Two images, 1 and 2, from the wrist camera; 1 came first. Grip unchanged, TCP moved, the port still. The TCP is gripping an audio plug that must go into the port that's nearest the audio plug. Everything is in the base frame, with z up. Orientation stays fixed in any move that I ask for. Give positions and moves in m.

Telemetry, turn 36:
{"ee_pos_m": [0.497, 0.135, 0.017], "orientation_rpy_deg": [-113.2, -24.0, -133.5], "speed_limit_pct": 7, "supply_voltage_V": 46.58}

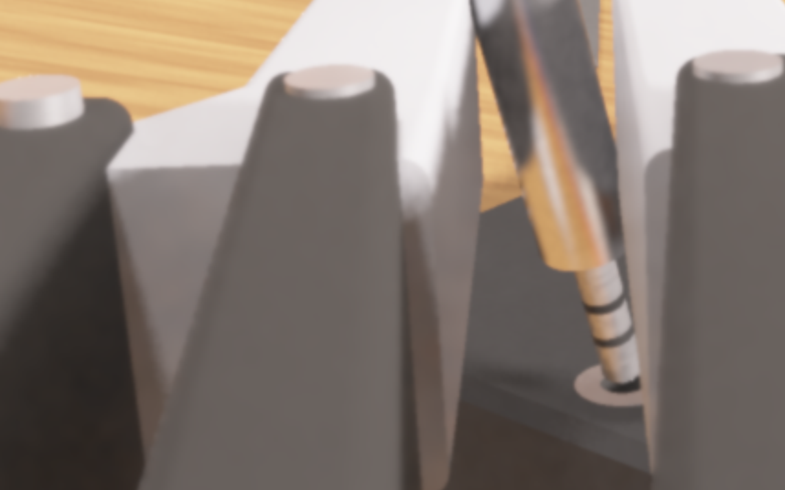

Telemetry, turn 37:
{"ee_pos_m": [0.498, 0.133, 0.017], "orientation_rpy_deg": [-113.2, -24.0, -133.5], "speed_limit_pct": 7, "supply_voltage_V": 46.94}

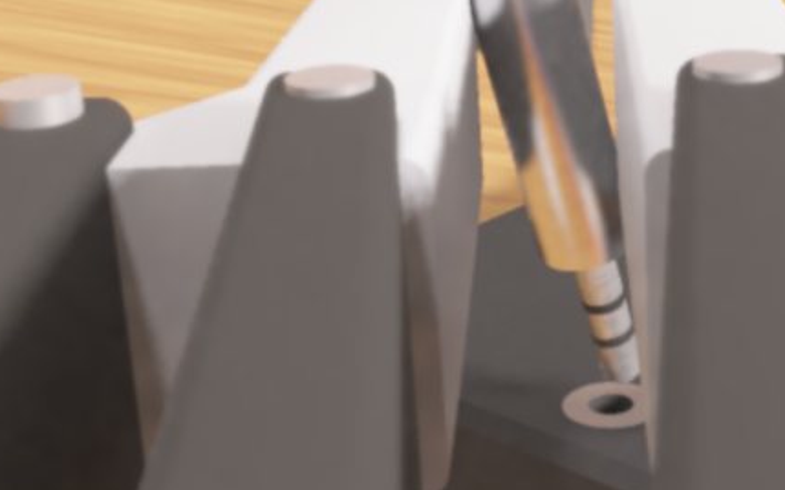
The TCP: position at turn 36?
[0.497, 0.135, 0.017]
